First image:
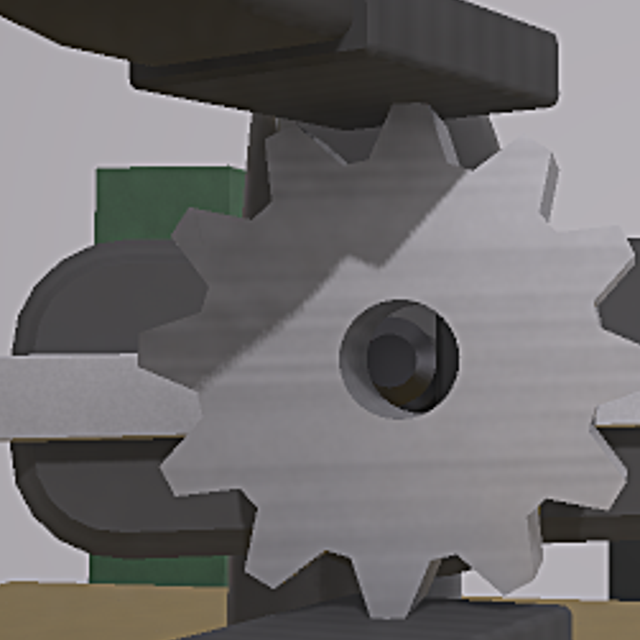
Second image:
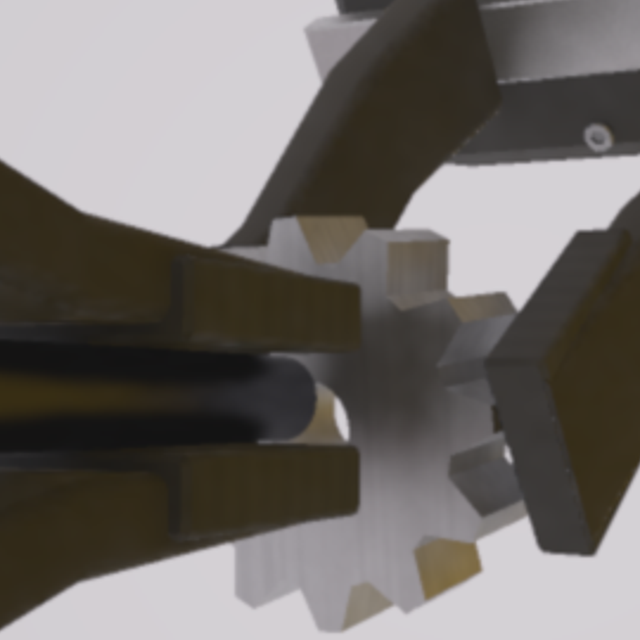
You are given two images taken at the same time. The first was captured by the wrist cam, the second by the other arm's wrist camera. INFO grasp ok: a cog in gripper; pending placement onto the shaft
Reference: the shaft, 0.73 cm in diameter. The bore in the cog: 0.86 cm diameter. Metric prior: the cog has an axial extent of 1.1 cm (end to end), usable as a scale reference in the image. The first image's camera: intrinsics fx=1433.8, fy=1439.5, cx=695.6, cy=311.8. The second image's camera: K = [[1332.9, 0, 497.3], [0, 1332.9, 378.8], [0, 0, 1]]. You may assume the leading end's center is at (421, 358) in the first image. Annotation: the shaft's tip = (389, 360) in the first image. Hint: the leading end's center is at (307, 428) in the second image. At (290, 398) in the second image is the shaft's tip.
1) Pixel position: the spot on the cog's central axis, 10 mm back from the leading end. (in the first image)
(401, 359)

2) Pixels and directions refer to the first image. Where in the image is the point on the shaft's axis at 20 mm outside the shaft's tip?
(378, 347)

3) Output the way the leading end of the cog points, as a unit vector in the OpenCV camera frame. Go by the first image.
[-0.04, 0.03, 1.00]

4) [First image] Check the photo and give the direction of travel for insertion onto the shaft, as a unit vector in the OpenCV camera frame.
[-0.17, 0.08, 0.98]

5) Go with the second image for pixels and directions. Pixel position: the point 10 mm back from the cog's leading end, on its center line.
(368, 412)

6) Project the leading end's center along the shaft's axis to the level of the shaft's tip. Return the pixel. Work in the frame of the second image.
(290, 428)

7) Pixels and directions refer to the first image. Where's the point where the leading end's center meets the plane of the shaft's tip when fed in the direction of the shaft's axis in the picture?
(422, 360)

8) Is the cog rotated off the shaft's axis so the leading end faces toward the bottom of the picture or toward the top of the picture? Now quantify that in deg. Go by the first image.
Up, 2.8°

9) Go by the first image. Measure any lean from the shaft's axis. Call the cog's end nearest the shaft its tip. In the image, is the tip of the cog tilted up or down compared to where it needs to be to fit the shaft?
up

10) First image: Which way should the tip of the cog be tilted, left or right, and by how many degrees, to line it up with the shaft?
Left, 7.4 degrees

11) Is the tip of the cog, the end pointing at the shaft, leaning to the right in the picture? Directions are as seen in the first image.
Yes
